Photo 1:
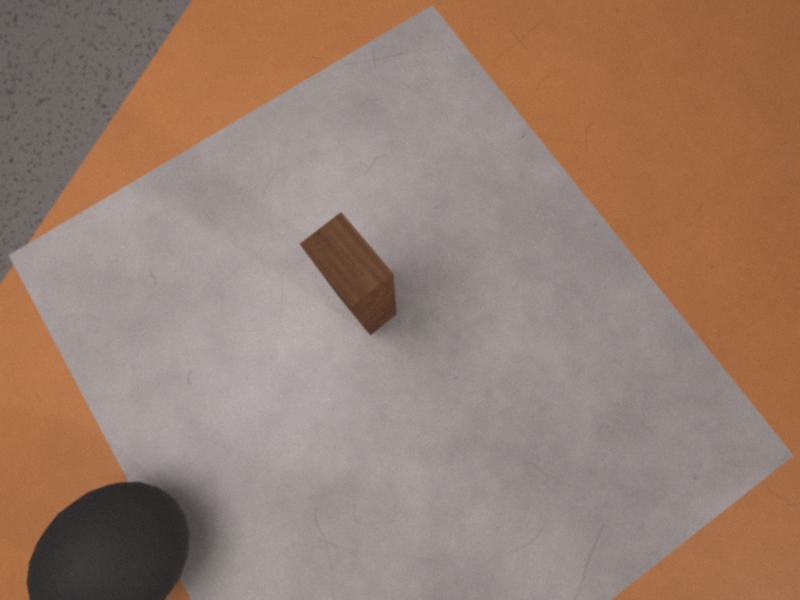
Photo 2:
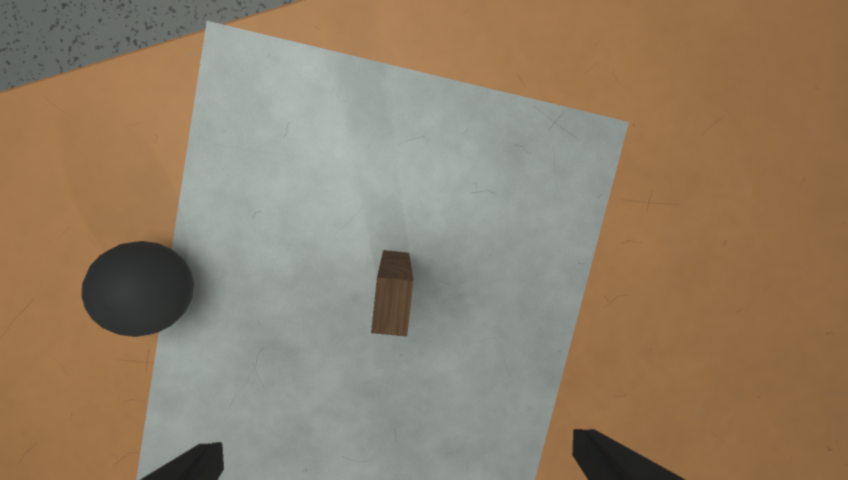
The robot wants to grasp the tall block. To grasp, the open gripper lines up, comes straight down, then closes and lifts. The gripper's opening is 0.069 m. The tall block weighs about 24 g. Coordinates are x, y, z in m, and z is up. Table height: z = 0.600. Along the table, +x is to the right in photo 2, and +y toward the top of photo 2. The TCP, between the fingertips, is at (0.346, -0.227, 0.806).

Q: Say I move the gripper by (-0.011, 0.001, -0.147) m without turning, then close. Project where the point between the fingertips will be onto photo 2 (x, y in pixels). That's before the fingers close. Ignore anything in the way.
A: (378, 281)

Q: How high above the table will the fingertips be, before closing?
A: 0.059 m

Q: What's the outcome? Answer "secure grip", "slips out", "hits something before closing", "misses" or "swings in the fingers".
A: secure grip
